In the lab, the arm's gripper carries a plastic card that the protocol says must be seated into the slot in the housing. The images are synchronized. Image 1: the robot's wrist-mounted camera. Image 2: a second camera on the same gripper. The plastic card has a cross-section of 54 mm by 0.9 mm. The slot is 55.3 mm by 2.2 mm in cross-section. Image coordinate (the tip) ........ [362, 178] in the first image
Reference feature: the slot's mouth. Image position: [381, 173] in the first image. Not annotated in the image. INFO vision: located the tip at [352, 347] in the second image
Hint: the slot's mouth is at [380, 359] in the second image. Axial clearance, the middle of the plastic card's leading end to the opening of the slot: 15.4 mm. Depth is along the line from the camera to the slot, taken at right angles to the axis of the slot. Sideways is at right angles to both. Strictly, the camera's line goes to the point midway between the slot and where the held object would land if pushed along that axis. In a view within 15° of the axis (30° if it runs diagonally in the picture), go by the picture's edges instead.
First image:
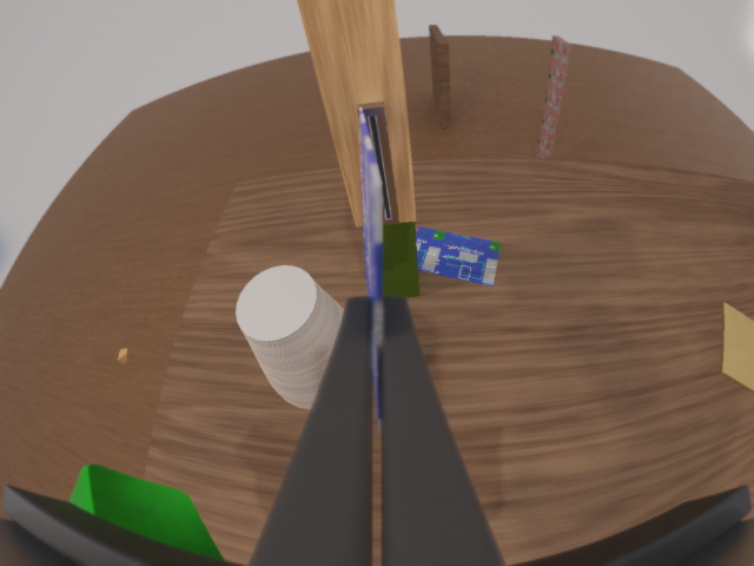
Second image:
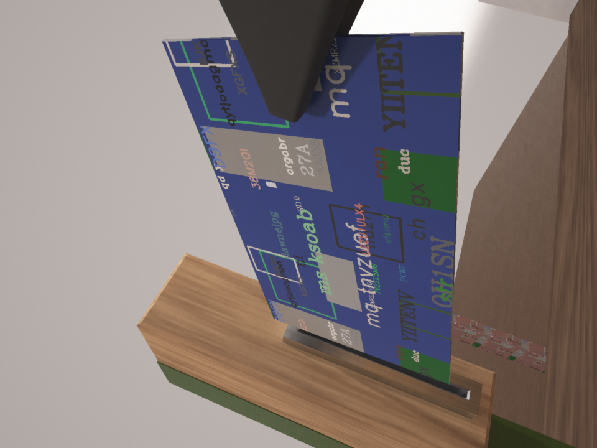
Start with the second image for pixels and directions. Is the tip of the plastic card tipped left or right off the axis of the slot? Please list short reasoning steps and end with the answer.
Tip at [352, 347]
50 mm back along its center line: [322, 213]
If it were straight, that would be at [394, 251]
The difference has a component of 84.3 px left
At about 5.0 px/mm, that's 84.3 / 5.0 = 16.9 mm
Its back end leans asin(16.9 / 50) = 20° that way, so its tip points right
Answer: Right
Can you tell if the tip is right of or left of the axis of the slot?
Left
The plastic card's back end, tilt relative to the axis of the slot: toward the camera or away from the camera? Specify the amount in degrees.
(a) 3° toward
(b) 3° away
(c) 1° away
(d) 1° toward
b
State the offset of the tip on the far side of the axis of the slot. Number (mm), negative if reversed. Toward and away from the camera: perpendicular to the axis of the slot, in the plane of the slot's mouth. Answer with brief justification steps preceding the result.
The second image: tip at [352, 347], slot at [380, 359]
The first image: tip at [362, 178], slot at [381, 173]
Let g be the gap along the axis, d the offset away from the second image's camera, and s the offset to the right in the second image
s ≈ -8.9 mm
In the second image it looks -1.6 mm out along the axis: 0.4 g + 0.91 d + 0.07 s = -1.6
In the first image it looks 1.6 mm out along the axis: 0.6 g + 0.06 d + 0.8 s = 1.6
Solving: g = 15.3 mm, d = -7.8 mm
Answer: -7.8
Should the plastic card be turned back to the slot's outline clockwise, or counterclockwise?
counterclockwise
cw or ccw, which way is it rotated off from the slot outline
cw
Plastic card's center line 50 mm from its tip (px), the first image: [368, 241]
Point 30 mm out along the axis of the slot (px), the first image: [382, 222]
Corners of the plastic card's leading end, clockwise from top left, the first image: [359, 111], [361, 111], [365, 238], [363, 238]
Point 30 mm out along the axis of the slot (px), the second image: [405, 320]
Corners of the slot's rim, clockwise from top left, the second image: [301, 324], [467, 390], [466, 397], [299, 330]
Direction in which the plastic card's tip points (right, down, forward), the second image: [0.20, 0.74, 0.64]
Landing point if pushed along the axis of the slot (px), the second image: [344, 365]
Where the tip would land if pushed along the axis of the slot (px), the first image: [363, 156]
